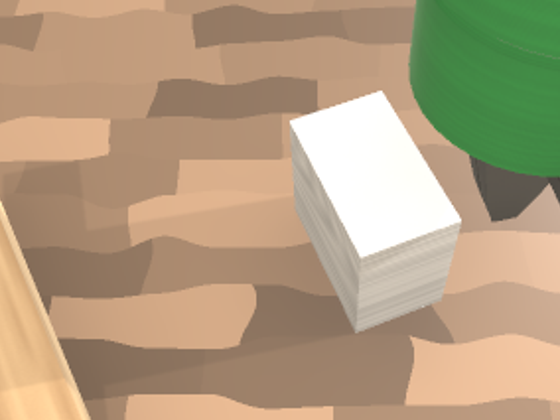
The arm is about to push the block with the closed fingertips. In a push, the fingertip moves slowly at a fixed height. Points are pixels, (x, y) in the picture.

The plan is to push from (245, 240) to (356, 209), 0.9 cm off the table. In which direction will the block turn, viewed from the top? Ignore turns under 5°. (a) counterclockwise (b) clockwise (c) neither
b
